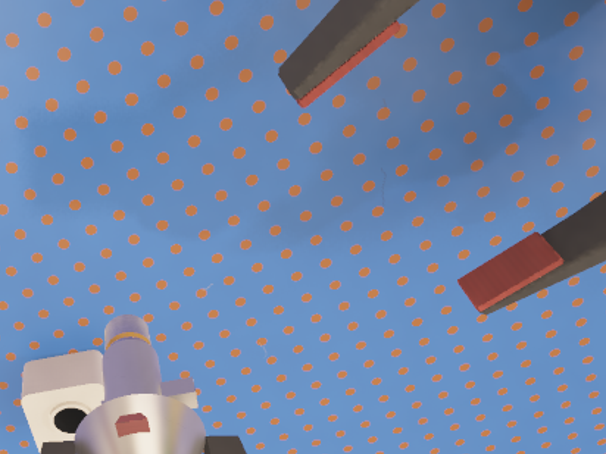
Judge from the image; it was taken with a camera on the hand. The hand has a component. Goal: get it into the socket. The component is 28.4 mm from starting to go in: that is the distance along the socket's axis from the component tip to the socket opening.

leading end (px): (126,331)
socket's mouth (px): (71,420)
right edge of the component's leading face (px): (147,330)
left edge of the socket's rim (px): (53,421)
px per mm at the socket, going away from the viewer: 2.2
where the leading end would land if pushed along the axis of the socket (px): (118,269)
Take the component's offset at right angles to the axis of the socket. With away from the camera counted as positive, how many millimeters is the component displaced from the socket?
-57.0 mm
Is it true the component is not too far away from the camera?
Yes
